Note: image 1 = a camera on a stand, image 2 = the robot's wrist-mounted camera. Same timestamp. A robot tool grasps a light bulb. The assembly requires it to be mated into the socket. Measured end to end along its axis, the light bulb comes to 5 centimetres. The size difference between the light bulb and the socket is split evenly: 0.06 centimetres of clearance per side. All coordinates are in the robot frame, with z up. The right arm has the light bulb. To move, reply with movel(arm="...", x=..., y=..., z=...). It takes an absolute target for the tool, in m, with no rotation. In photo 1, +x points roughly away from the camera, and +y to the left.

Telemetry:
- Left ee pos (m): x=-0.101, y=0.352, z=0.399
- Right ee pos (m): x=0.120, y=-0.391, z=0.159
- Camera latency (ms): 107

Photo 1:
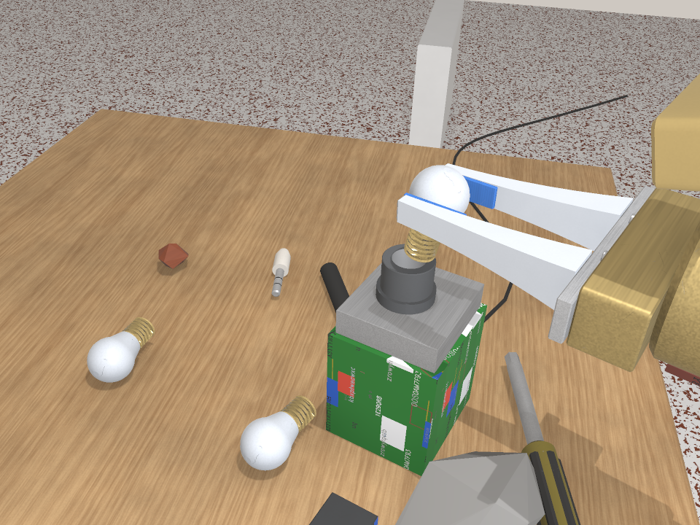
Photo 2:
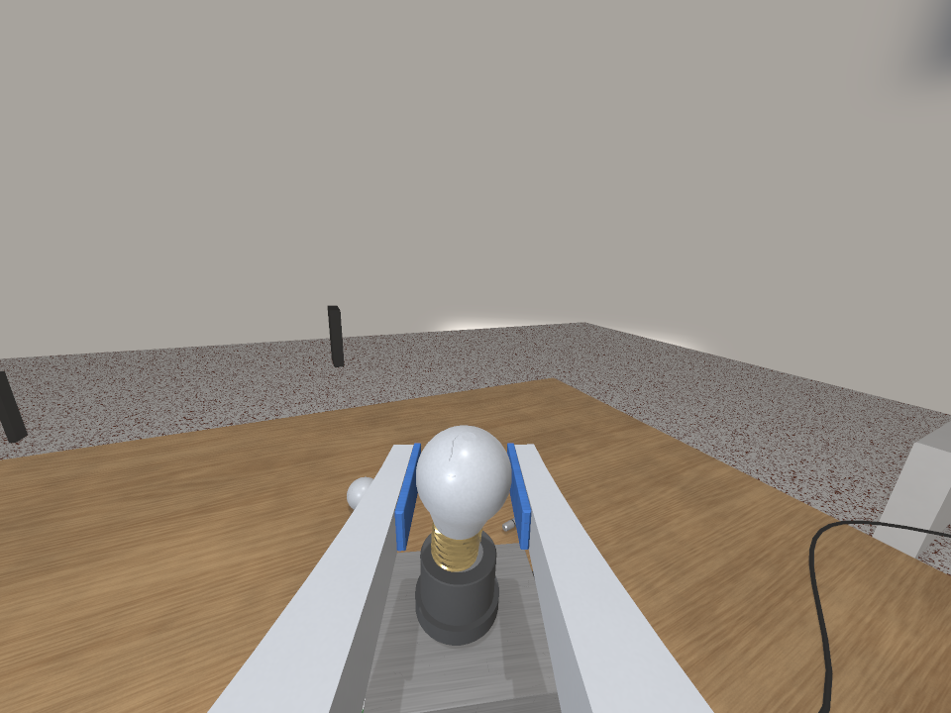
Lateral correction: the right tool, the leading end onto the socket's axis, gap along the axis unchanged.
movel(arm="right", x=0.124, y=-0.386, z=0.159)

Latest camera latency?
107 ms
